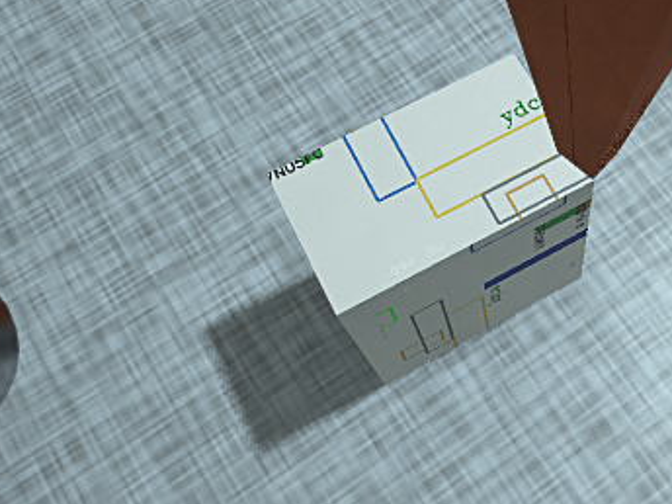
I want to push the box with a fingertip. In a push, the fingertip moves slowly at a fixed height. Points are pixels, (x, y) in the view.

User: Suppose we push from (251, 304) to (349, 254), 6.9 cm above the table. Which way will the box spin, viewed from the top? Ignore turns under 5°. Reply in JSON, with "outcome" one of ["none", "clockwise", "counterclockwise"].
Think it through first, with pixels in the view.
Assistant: In the view, it goes mostly right.
The center of mass is at (444, 232). Projected to the push's height, it's at (438, 208).
The push's line passes through the center of mass.
Pushing right, through the center of mass, slides it with almost no turn.
Answer: {"outcome": "none"}
